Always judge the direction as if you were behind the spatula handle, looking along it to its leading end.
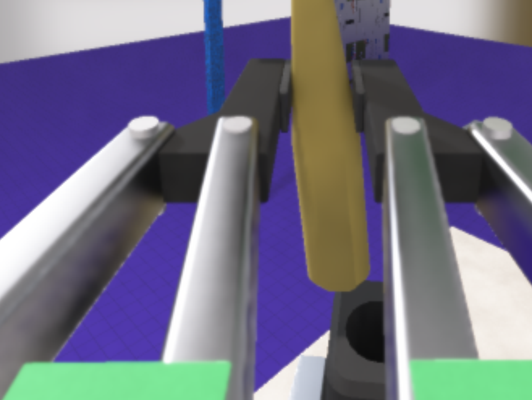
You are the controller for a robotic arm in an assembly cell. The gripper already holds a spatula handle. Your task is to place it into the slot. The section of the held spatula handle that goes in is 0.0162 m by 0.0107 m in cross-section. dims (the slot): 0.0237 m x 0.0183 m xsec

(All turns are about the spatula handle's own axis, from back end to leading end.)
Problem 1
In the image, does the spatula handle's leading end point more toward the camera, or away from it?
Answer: Away
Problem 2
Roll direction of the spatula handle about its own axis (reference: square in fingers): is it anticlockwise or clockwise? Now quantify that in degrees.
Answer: 4° clockwise
